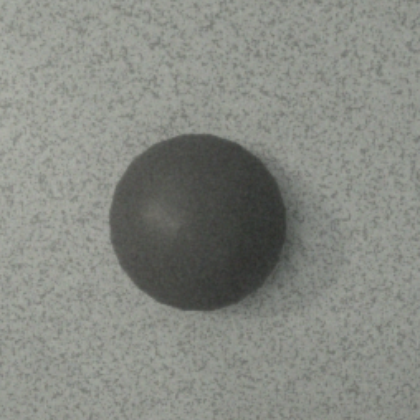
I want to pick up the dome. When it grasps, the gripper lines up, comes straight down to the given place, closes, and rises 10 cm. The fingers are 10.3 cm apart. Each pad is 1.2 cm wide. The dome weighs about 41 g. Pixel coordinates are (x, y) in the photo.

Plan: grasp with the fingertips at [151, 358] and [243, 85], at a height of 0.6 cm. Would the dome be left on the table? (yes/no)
no
